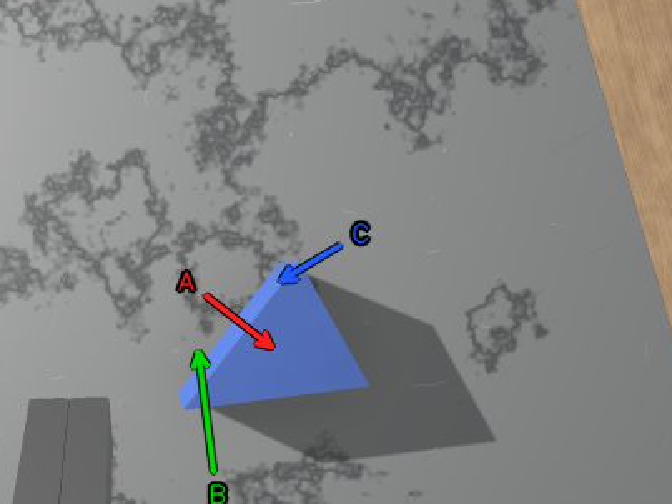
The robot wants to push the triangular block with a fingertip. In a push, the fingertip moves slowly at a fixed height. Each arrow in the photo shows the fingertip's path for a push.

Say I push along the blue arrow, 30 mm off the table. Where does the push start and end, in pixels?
From (339, 245) to (281, 280)

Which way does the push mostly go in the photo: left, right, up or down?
left

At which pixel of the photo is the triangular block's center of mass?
(274, 347)

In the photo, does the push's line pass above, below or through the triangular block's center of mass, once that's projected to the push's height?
Above it

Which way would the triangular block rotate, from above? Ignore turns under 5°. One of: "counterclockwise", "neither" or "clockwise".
counterclockwise
